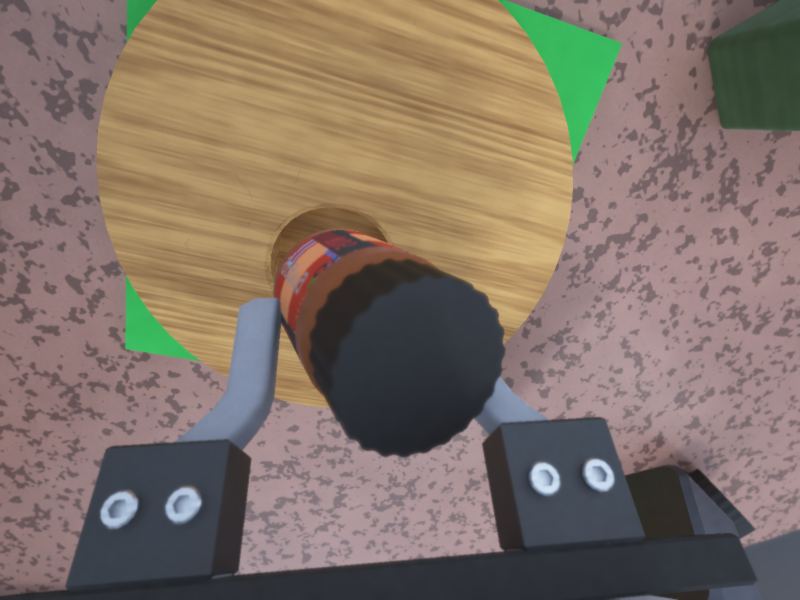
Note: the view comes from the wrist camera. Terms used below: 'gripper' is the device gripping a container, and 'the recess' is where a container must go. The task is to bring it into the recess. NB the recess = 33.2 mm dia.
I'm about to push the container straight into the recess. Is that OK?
No. Tilt the container's tail end 18 deg left and 10 deg away from the camera, pivoting on its leading end. Then slide it straight in.
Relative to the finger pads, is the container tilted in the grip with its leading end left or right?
left
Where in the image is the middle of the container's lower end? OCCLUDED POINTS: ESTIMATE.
(335, 288)
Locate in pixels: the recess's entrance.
(332, 270)
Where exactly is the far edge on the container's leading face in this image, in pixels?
(329, 337)
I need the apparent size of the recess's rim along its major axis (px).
124
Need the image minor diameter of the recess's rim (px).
115
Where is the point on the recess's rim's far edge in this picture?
(324, 323)
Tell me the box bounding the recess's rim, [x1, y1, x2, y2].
[269, 208, 393, 324]
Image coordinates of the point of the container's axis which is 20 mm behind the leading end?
(364, 315)
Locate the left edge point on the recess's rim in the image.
(269, 259)
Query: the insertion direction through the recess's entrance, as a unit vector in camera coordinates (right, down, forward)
[-0.09, -0.41, 0.91]
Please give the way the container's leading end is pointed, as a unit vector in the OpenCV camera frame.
[-0.42, -0.28, 0.86]
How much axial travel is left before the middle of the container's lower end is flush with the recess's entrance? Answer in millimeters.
16 mm
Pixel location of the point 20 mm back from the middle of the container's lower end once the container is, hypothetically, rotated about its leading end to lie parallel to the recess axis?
(329, 328)
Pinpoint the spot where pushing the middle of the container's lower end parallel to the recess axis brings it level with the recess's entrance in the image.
(338, 266)
